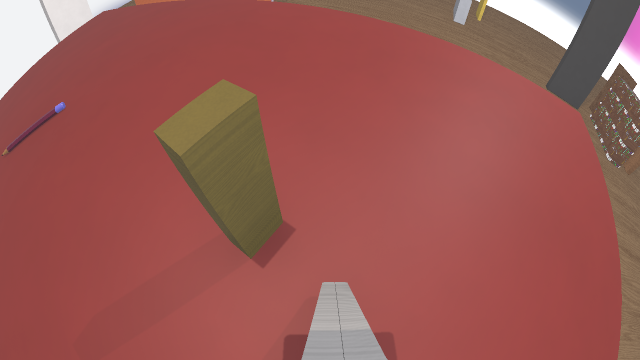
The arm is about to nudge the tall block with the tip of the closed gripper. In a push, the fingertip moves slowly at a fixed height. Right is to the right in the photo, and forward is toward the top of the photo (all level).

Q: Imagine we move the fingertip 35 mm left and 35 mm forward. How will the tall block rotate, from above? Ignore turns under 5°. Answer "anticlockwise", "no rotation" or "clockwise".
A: anticlockwise

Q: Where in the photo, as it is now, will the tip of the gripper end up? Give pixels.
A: (264, 217)
